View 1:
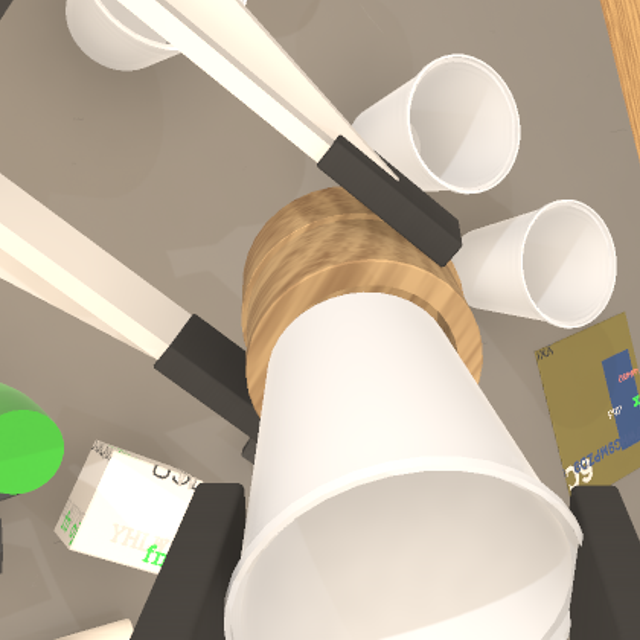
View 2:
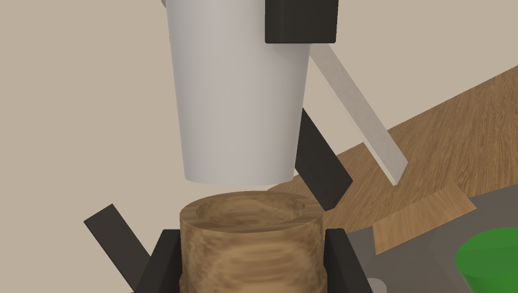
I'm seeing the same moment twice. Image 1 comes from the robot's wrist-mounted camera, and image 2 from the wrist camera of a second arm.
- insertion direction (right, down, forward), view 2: [0.03, 0.99, 0.11]
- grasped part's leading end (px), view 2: (239, 176)
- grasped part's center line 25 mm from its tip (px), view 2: (240, 111)
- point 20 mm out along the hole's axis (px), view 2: (250, 159)
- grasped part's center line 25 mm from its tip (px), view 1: (376, 443)
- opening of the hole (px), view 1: (367, 369)
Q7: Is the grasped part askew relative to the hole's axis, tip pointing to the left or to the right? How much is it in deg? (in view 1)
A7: 0°
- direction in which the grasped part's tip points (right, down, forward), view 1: [-0.18, -0.46, 0.87]
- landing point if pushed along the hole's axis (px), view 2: (240, 213)
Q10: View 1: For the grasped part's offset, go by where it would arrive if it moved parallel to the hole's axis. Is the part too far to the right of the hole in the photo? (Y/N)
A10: N
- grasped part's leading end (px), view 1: (360, 372)
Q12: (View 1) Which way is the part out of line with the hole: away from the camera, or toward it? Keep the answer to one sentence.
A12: It is out of line toward the camera.
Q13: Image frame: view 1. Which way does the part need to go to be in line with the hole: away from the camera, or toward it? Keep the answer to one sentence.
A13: It needs to go away from the camera.
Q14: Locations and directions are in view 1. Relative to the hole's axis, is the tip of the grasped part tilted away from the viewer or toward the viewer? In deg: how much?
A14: 4° toward
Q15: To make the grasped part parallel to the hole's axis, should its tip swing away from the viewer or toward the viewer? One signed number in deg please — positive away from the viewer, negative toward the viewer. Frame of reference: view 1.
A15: 4
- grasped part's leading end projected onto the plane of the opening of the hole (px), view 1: (354, 341)
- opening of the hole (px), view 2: (251, 207)
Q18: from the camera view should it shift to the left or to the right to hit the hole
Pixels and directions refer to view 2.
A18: to the right
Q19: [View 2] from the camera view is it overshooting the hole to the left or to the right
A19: to the left
